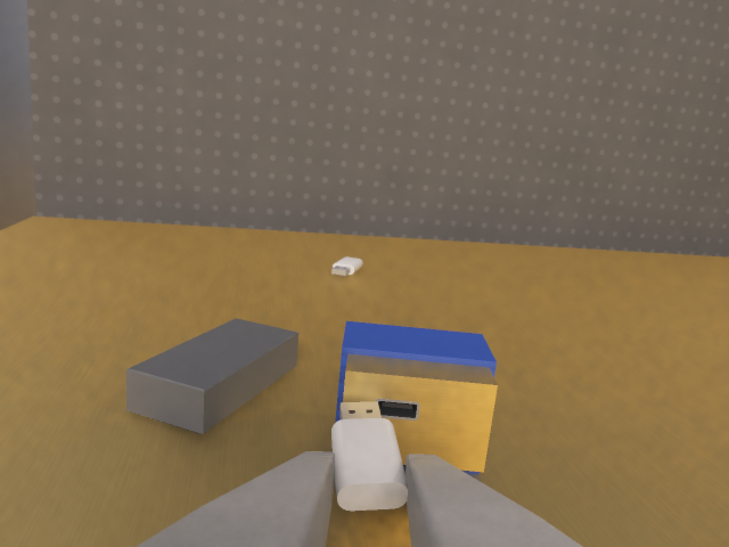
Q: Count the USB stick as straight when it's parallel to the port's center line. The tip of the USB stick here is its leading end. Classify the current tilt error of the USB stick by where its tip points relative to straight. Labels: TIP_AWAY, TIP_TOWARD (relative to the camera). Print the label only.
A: TIP_TOWARD

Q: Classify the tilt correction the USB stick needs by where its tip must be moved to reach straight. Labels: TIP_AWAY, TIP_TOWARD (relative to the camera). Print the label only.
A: TIP_AWAY

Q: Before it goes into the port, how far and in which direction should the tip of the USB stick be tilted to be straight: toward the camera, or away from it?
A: 5.1° away from the camera

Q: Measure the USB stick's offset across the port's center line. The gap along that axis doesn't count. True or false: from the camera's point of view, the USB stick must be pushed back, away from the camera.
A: True

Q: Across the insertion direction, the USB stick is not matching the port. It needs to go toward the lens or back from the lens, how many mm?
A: Back from the lens, 1 mm.

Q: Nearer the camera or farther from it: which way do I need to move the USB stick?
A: Farther from it.

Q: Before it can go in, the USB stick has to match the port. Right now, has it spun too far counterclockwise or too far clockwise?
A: counterclockwise

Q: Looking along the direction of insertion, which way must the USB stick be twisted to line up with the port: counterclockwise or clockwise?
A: clockwise

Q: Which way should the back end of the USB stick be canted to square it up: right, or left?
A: It should be canted left.

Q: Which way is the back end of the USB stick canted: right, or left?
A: It's canted right.

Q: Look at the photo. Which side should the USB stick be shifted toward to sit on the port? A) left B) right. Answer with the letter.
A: B
